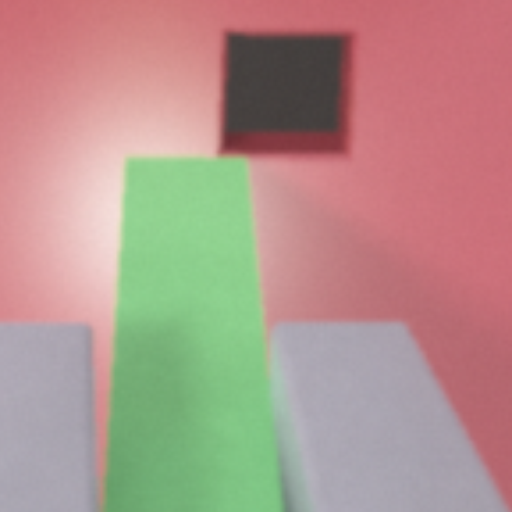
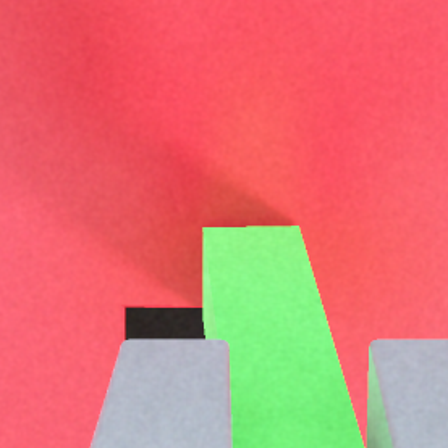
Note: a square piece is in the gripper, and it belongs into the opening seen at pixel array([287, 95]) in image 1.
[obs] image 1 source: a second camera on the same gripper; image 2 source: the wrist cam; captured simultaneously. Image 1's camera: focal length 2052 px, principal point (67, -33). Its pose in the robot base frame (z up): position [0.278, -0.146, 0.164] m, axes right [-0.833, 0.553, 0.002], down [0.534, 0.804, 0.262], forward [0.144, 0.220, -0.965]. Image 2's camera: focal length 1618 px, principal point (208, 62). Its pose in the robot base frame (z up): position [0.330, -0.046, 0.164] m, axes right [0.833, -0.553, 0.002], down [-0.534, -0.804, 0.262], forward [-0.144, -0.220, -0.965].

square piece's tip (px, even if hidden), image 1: (184, 211)
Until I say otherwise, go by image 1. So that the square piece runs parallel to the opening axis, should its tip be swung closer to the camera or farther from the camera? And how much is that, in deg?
1° closer
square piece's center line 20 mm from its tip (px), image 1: (186, 333)
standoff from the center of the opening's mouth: 0.0003 m
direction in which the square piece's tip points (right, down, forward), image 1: [0.05, -0.26, 0.96]
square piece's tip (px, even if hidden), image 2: (250, 269)
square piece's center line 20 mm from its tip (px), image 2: (269, 367)
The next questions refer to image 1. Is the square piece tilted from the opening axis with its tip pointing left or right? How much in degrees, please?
3° right
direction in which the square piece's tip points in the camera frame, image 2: [-0.05, -0.26, 0.96]
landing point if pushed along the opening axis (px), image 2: (250, 267)
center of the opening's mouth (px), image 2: (171, 353)
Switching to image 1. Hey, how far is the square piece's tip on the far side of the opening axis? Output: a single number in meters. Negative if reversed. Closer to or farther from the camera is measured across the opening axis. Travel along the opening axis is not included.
+0.0066
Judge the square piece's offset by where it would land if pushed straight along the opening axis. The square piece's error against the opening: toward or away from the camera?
Away
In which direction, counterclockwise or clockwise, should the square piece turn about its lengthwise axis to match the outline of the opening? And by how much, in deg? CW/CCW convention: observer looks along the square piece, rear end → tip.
1° clockwise
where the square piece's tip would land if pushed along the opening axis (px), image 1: (184, 209)
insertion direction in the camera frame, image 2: [0.00, -0.26, 0.96]
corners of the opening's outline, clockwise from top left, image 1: (227, 34), (353, 36), (347, 156), (222, 154)
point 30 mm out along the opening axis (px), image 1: (343, 269)
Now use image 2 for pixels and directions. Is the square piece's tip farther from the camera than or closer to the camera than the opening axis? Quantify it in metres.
0.0084 m closer
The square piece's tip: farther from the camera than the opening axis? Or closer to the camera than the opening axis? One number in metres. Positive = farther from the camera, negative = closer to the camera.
-0.0084
